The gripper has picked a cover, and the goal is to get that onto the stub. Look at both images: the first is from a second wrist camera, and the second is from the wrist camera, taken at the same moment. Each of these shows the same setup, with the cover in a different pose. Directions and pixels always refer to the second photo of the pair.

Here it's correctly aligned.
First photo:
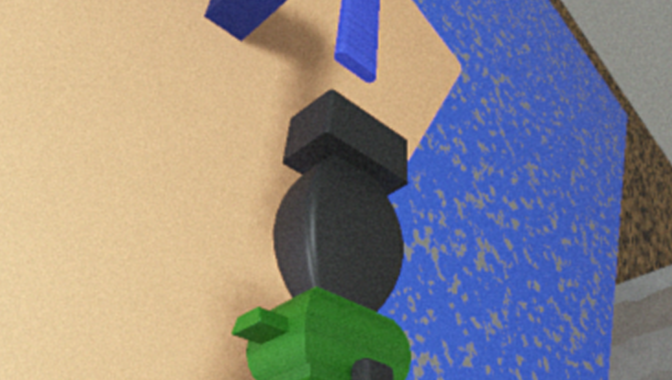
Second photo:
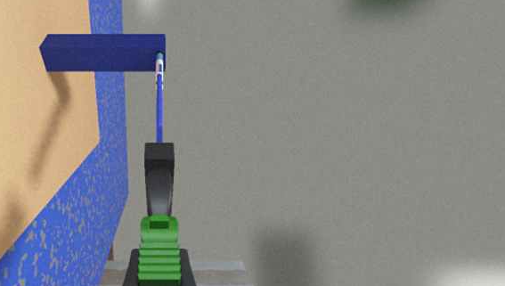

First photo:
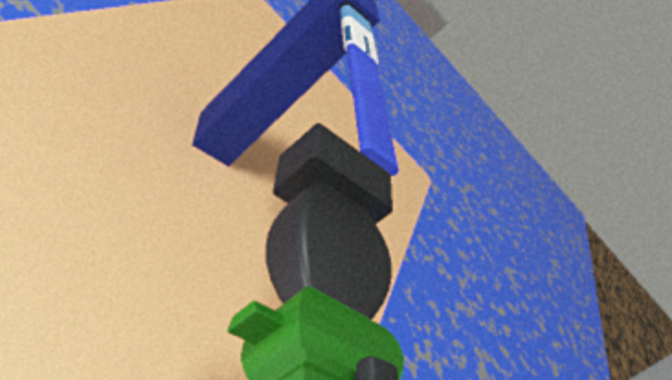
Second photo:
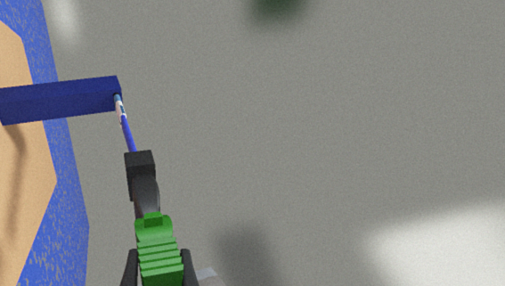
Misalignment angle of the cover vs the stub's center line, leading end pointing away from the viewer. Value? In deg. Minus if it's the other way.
3

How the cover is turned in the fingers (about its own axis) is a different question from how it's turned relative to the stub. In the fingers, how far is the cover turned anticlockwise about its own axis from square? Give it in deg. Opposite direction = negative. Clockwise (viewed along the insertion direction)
1

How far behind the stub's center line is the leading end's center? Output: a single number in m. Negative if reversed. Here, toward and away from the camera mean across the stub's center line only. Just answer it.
-0.015

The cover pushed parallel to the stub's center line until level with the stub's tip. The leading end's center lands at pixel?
(135, 156)

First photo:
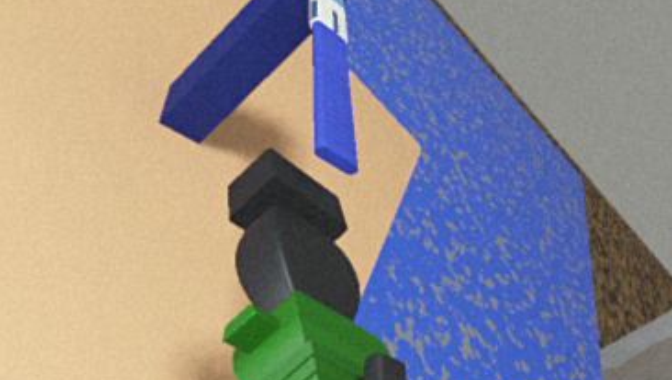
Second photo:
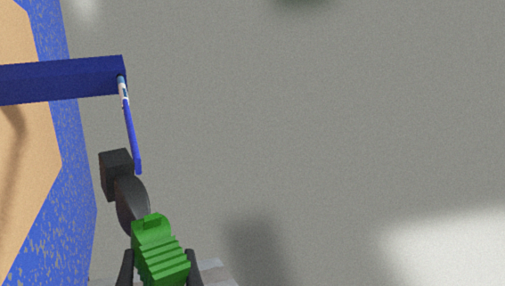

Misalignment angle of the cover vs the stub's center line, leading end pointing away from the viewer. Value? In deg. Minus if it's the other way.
0

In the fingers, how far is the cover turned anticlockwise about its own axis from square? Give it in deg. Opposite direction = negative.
-5

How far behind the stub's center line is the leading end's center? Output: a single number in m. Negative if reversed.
-0.005

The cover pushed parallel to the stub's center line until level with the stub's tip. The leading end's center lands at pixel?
(112, 163)
